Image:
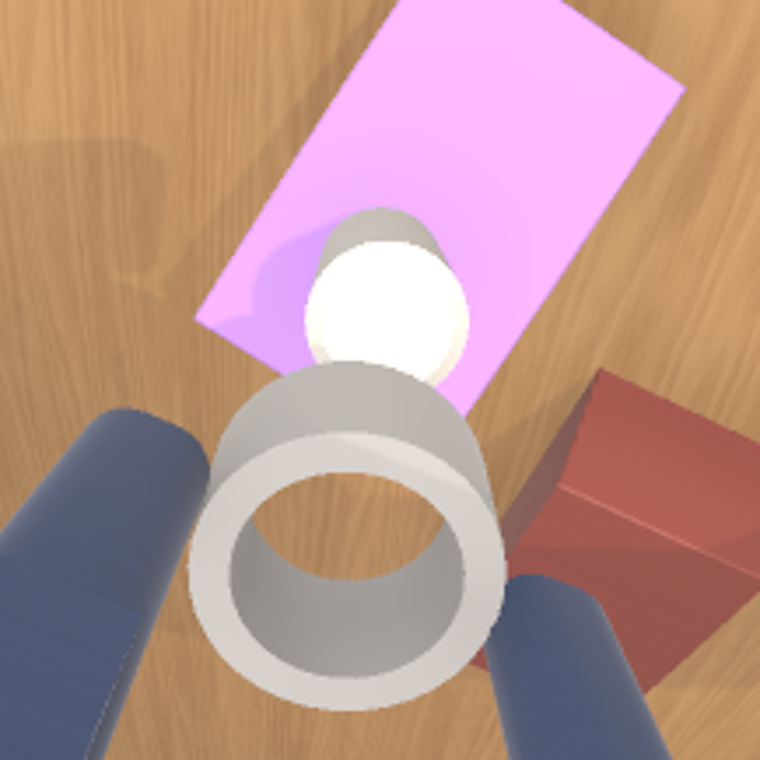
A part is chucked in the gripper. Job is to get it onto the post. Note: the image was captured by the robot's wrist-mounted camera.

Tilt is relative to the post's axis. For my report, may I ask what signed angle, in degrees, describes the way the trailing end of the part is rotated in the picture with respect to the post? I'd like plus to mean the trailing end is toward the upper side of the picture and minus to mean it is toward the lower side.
-7°

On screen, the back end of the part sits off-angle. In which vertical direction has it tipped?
Down

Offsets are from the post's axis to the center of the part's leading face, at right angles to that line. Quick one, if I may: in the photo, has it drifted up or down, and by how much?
Down, 15.3 mm

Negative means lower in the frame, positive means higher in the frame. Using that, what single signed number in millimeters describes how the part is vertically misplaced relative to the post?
-15.3 mm

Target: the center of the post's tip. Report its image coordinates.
(387, 325)

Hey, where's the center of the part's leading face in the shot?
(348, 490)

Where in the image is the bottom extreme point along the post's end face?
(387, 389)

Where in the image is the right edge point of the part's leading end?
(486, 489)

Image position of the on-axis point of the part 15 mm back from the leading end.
(347, 554)

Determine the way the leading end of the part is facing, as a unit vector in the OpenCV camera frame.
[-0.02, -0.31, 0.95]

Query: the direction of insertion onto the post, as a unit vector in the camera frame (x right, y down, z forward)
[-0.02, -0.19, 0.98]

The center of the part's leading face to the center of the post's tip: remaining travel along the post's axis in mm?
Hard to tell from nearly end-on: roughly 6 to 22 mm. A look from the side would help.

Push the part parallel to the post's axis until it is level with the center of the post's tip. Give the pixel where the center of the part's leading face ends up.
(350, 449)
